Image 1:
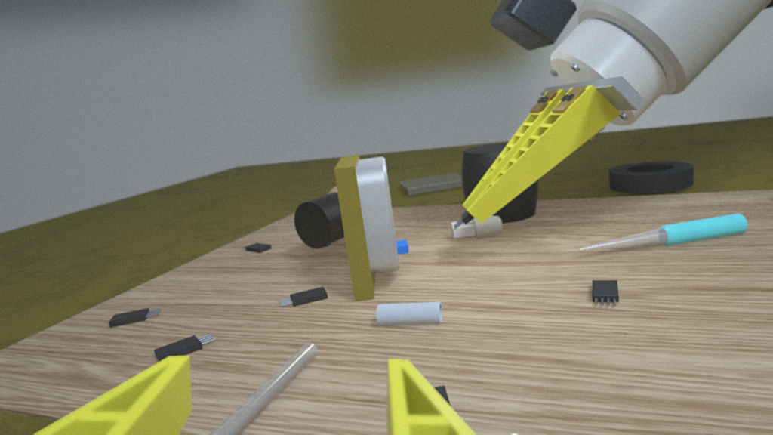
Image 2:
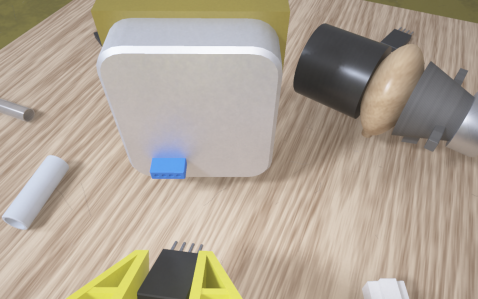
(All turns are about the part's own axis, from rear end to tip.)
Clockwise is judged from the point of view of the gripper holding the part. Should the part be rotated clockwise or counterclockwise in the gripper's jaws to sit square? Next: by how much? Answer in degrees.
Counterclockwise, 2 degrees
